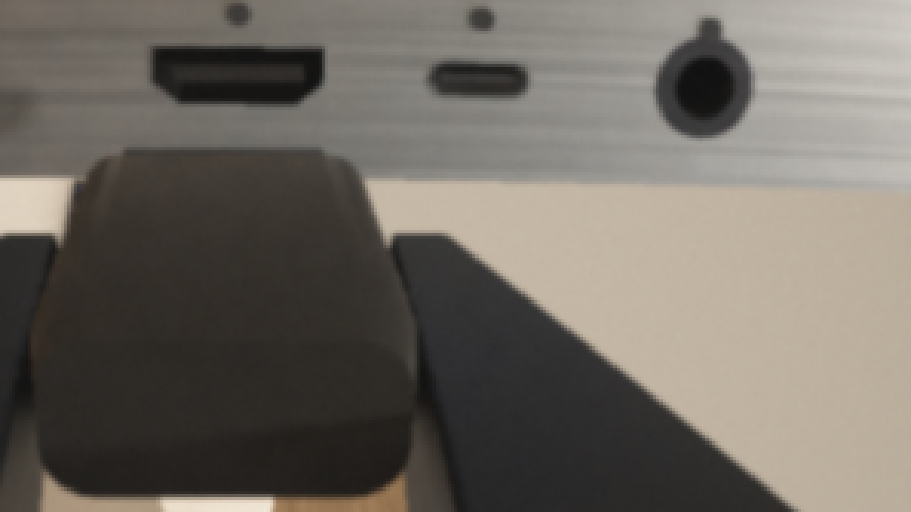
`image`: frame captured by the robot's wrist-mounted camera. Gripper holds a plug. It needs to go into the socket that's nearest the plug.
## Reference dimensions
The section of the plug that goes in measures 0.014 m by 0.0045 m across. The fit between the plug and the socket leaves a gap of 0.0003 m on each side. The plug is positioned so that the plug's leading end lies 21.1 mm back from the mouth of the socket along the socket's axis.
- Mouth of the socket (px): (238,75)
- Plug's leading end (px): (223,178)
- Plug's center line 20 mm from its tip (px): (223,269)
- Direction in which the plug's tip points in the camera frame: [0.00, -0.35, 0.94]
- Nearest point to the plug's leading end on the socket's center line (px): (241,142)
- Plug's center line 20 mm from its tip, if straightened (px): (223,280)
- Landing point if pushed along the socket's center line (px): (223,105)
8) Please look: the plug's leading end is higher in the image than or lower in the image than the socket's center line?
Lower
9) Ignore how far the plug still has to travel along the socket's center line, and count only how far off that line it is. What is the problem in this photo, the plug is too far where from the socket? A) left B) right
A
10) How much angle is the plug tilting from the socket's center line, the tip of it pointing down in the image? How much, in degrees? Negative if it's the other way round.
2
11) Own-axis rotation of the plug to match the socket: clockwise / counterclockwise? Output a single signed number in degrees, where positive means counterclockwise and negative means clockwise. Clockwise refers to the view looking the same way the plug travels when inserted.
0
